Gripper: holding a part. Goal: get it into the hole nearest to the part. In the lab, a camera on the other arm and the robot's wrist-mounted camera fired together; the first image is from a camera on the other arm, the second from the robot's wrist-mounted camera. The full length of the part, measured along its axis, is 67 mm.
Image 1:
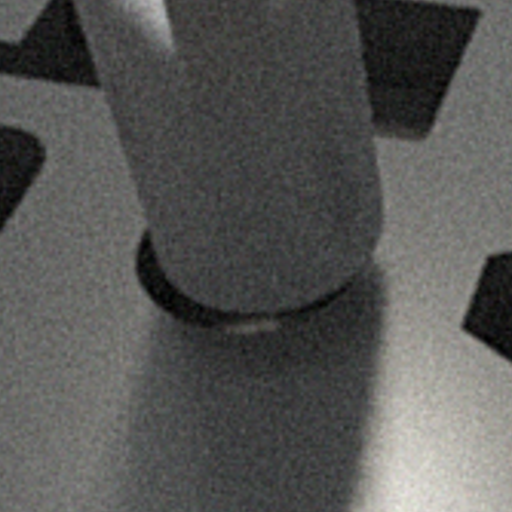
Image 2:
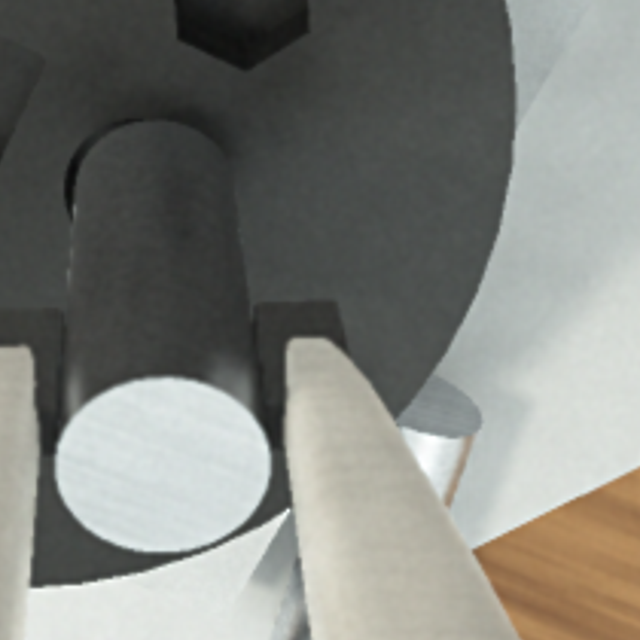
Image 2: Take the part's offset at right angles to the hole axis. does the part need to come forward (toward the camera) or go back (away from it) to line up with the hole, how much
back, 2.9 mm

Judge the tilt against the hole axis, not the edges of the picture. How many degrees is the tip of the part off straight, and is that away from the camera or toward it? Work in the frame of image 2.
4°, toward the camera

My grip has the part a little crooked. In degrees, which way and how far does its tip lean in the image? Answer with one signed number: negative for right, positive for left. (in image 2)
6°

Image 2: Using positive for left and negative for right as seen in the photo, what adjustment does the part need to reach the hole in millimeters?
+1.9 mm

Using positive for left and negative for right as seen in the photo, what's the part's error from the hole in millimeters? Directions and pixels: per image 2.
-1.9 mm

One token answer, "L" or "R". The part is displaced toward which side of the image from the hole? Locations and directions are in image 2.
R
